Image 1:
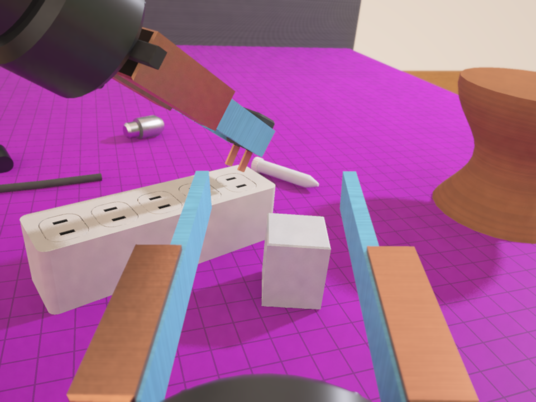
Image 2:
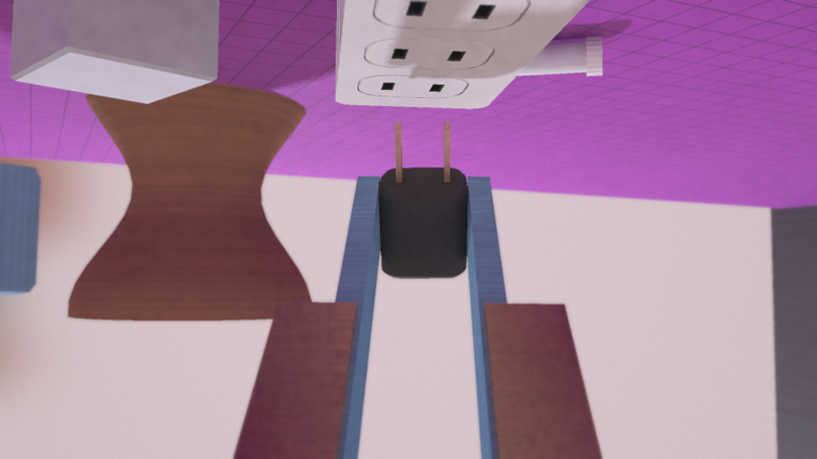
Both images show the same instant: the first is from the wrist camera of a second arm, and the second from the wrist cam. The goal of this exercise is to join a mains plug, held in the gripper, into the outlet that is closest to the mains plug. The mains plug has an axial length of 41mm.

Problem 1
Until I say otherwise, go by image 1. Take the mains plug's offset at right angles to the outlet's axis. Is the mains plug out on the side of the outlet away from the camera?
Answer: Yes
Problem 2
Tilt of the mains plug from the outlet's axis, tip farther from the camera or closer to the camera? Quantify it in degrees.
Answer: 22° closer
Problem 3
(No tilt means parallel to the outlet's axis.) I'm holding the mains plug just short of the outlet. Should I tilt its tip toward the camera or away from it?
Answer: Away from the camera.
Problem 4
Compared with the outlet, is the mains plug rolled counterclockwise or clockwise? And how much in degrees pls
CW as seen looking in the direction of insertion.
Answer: 8° counterclockwise
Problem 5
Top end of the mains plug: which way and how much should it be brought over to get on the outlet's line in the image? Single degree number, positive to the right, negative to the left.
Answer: -21°
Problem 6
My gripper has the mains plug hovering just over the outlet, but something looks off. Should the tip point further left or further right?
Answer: Further right.
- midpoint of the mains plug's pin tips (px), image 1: (234, 168)
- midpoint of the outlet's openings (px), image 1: (236, 182)
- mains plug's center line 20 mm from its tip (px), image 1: (245, 141)
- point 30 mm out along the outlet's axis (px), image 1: (238, 142)
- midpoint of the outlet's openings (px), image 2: (412, 87)
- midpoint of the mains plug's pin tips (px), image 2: (422, 124)
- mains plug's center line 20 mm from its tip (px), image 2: (423, 195)
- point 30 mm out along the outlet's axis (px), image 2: (411, 202)
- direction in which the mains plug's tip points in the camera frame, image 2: [-0.02, -0.90, -0.43]
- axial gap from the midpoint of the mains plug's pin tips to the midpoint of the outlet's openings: 9.8 mm
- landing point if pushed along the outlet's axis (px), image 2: (422, 87)
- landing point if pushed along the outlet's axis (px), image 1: (233, 180)
